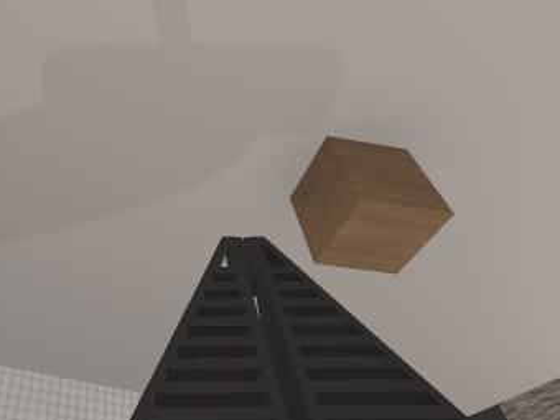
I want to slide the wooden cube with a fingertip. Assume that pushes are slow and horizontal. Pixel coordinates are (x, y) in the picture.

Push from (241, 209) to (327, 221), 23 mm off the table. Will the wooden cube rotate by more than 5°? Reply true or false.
true
